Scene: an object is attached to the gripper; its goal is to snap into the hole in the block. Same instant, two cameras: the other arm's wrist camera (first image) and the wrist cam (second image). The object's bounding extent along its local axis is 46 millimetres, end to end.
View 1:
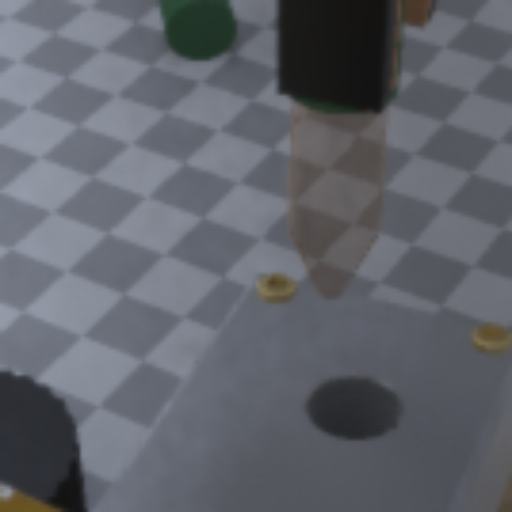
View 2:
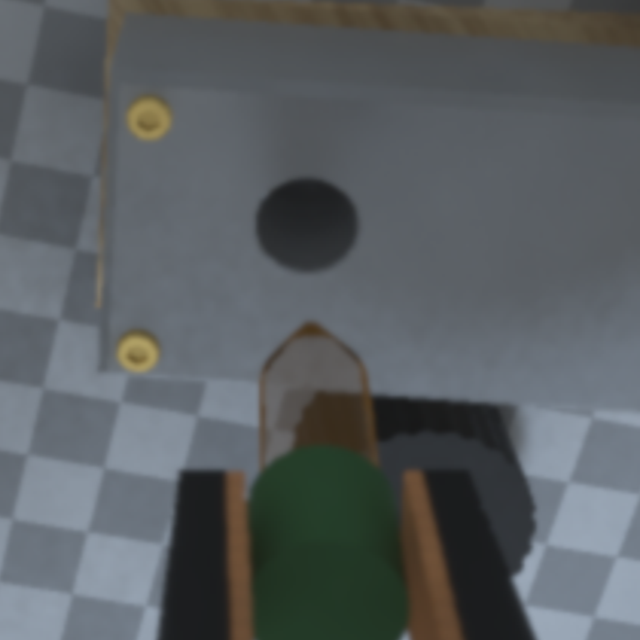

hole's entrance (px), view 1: (354, 406)
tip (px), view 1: (330, 293)
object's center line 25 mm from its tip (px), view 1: (338, 135)
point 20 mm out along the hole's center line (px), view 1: (360, 291)
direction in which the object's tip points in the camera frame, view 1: [-0.06, 0.85, 0.53]
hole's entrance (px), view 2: (306, 226)
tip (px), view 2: (311, 332)
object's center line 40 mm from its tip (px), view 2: (324, 562)
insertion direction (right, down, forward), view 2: [0.05, -0.29, 0.96]
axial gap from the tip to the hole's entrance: 18.9 mm
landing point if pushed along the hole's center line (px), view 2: (307, 254)
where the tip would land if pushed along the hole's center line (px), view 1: (325, 401)

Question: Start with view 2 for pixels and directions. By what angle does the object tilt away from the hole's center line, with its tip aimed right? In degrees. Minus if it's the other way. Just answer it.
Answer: 0

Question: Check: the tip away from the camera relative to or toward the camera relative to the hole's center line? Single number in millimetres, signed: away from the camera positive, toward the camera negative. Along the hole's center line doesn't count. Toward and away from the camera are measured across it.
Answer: 4.1

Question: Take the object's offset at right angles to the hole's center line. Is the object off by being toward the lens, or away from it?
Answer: Away from the lens, 4.1 mm.
